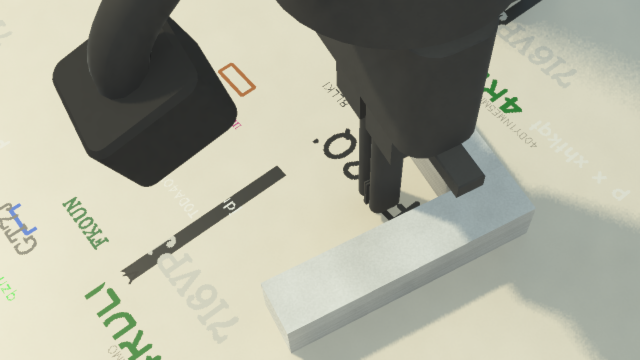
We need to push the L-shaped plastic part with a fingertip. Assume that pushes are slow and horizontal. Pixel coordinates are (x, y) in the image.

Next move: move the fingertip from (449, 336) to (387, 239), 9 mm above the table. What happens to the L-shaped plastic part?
It slides, and turns clockwise by about 15° (seen from above).
